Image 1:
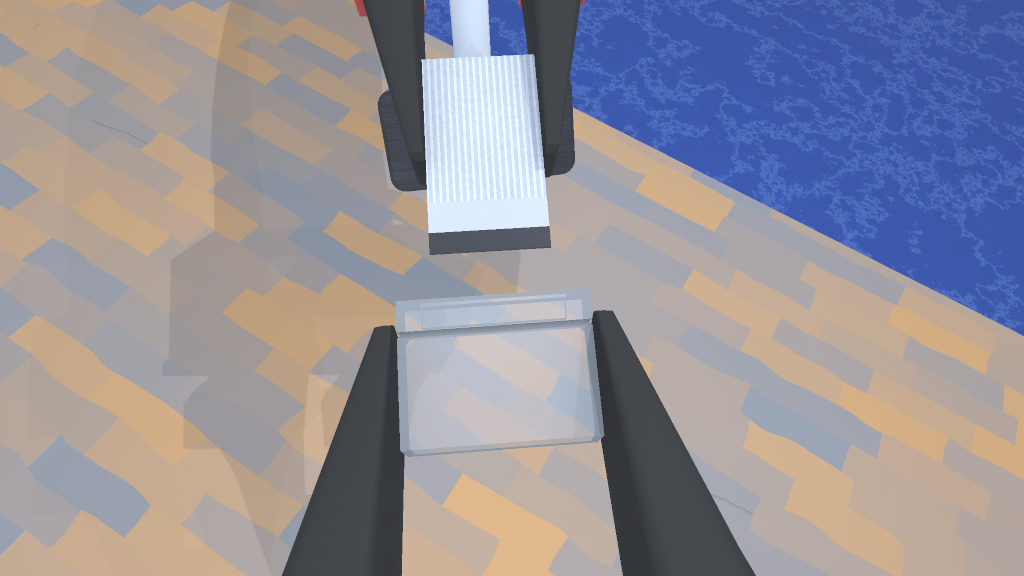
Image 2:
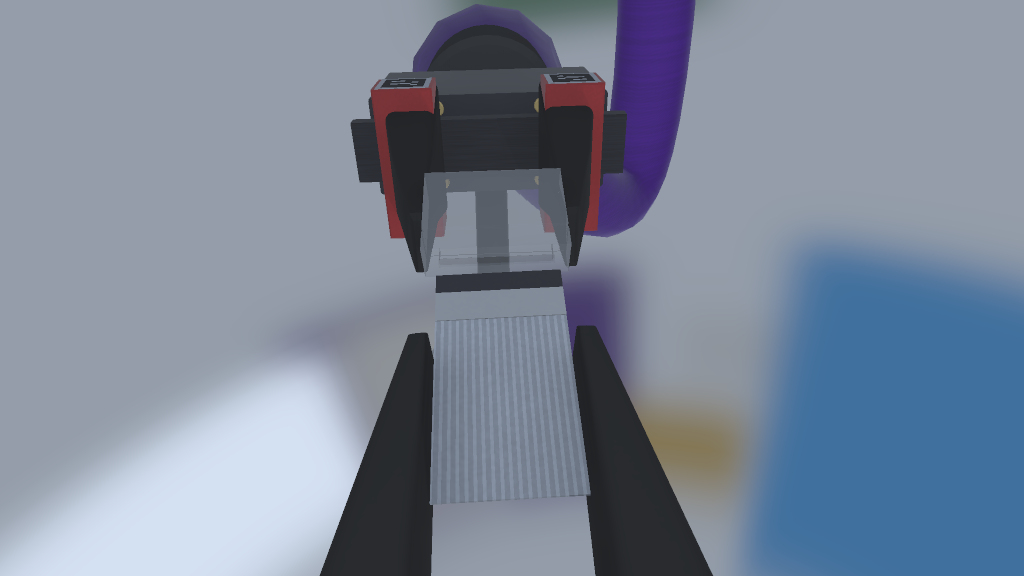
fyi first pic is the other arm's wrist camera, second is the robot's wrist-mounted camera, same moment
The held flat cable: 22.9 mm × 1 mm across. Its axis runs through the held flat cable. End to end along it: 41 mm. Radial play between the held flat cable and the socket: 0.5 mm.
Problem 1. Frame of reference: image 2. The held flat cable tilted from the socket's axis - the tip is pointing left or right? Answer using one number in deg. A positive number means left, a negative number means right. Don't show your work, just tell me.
0
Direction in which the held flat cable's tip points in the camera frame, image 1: [0.07, 0.97, -0.22]
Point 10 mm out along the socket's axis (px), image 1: (489, 243)
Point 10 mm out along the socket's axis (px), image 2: (498, 299)
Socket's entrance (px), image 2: (496, 260)
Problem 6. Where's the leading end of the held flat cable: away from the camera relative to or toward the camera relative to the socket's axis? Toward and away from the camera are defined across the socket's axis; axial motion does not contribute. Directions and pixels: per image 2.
Toward
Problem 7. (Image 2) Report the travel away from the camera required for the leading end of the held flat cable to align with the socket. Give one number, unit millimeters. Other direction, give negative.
10
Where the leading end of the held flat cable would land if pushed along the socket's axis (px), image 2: (496, 227)
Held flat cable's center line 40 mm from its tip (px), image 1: (478, 62)
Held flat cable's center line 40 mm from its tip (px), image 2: (510, 492)
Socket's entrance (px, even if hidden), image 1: (493, 300)
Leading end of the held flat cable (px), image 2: (498, 274)
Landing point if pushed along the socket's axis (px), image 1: (494, 311)
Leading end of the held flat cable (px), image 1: (490, 250)
